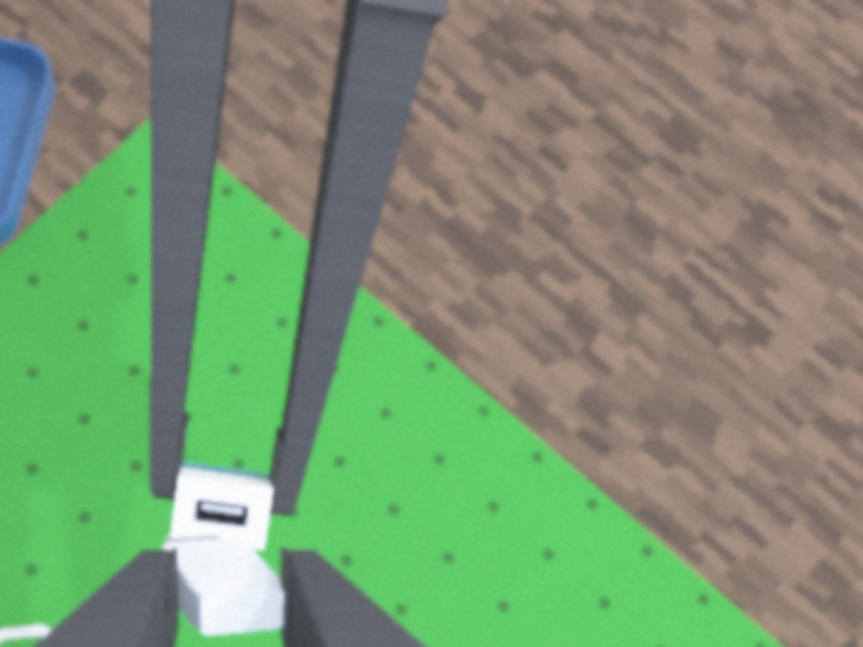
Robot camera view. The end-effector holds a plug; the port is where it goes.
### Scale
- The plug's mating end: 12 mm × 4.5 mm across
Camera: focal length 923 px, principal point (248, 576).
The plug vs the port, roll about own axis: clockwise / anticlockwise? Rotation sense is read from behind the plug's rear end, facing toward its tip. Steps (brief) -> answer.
Across its tip, its midline runs from (165, 546) to (218, 543)
Matched to the port, that would run from (165, 542) to (217, 546)
So it's rolled about 8° anticlockwise
=> anticlockwise

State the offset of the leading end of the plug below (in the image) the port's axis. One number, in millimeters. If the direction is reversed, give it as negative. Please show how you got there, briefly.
Tip at (191, 544), port at (221, 513)
Gap along the axis ≈ 17.1 mm
Pushed straight in, it lands at (194, 528)
Its miss has a component of 14.9 px toward the bottom of the picture
Scale that way ≈ 4.09 px/mm
Offset = 14.9 / 4.09 = 3.6 mm
=> 3.6

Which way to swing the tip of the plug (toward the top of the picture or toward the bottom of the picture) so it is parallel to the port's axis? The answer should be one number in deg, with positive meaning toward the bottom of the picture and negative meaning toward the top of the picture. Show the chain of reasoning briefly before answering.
Tip at (191, 544)
30 mm back along its center line: (222, 585)
If it were straight, that would be at (185, 581)
The difference has a component of 5.9 px toward the bottom of the picture
At about 5.02 px/mm, that's 5.9 / 5.02 = 1.2 mm
Its rear end leans asin(1.2 / 30) = 2° that way, so its tip points toward the top of the picture
=> 2

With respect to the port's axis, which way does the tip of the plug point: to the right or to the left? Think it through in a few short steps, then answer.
Tip at (191, 544)
30 mm back along its center line: (222, 585)
If it were straight, that would be at (185, 581)
The difference has a component of 37.0 px to the right
At about 5.22 px/mm, that's 37.0 / 5.22 = 7.1 mm
Its rear end leans asin(7.1 / 30) = 14° that way, so its tip points to the left
=> left

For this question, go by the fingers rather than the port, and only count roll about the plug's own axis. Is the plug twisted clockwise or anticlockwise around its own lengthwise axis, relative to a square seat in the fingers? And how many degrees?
0°

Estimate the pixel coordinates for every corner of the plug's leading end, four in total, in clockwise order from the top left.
(164, 536), (218, 533), (218, 552), (165, 556)

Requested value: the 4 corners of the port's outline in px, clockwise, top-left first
(196, 498), (249, 506), (246, 527), (193, 520)

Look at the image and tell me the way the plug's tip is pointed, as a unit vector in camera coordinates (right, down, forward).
[-0.26, -0.30, 0.92]

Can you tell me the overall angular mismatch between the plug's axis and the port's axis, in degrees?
14°
